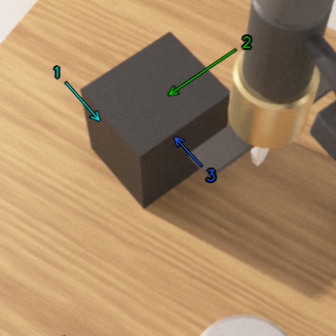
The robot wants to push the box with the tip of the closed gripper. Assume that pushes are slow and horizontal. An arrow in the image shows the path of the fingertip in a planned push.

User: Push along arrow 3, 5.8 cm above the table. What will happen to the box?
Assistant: It slides along with almost no turn.
